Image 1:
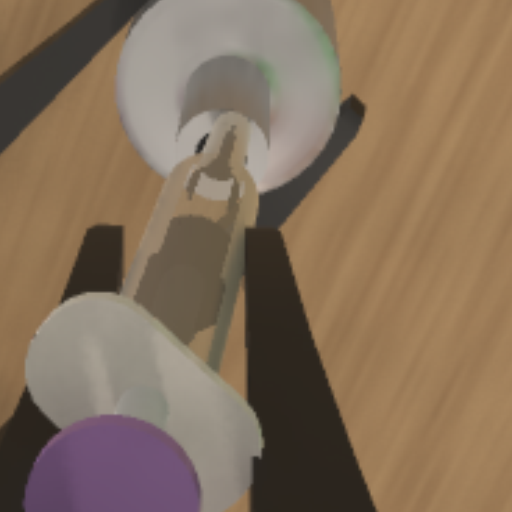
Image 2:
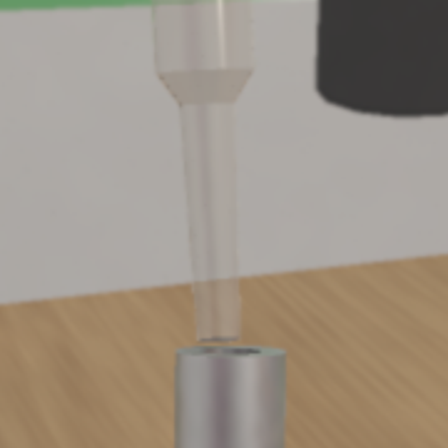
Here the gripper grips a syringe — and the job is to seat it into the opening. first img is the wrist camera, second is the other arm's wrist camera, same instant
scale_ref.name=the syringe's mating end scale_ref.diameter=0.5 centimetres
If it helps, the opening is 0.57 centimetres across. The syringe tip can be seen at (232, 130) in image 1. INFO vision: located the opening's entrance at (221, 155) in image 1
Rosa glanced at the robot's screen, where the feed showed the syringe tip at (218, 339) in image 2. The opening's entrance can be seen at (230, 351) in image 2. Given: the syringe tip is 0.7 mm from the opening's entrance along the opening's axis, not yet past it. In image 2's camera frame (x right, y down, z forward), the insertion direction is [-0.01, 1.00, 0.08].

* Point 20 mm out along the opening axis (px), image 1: (215, 217)
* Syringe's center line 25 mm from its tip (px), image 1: (209, 200)
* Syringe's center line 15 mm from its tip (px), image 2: (210, 177)
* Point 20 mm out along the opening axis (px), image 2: (232, 130)
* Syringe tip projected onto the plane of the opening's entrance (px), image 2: (218, 347)
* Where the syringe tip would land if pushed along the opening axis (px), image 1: (232, 128)

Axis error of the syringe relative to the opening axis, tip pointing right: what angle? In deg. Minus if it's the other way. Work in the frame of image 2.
+3

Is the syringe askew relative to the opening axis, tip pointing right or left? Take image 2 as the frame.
Right

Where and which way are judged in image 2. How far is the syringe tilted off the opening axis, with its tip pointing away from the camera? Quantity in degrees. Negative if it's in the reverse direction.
+1

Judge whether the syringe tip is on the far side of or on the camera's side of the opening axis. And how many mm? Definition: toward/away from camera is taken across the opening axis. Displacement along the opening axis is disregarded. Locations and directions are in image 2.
3.0 mm to the far side

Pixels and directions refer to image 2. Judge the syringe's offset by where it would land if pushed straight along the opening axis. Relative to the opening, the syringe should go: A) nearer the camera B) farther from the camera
A

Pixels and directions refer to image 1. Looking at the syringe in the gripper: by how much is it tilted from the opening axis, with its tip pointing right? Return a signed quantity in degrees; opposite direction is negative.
+3

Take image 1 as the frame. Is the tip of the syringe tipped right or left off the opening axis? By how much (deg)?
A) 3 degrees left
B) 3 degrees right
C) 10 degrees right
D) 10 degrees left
B
